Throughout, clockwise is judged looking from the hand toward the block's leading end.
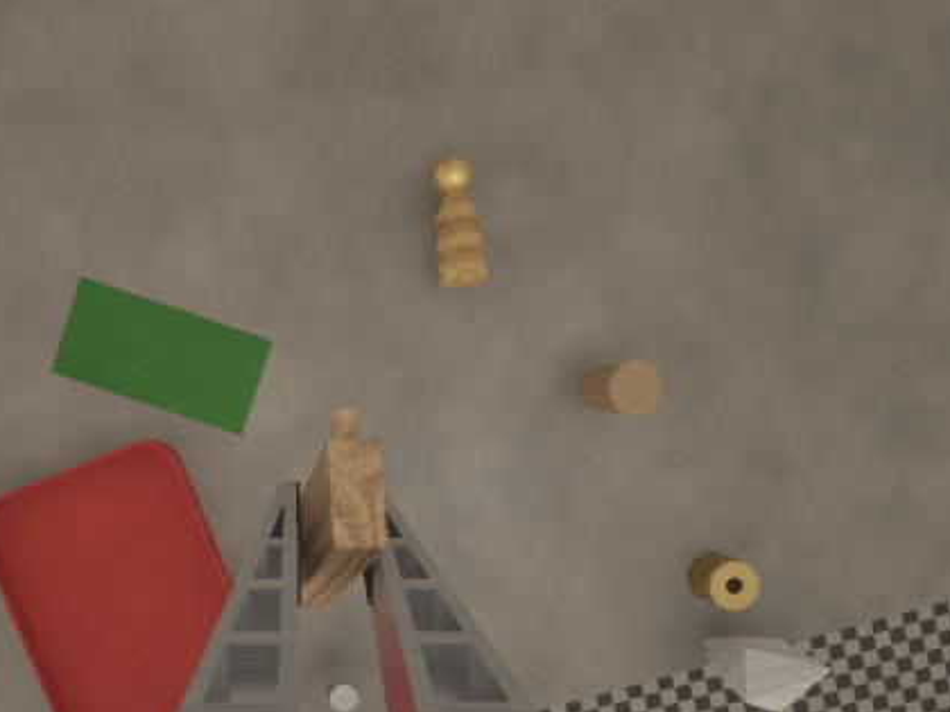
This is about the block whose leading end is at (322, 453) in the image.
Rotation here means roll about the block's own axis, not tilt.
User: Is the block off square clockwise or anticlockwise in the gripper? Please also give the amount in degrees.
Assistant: Clockwise, 9°
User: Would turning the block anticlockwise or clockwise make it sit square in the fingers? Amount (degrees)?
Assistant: Anticlockwise, 9°
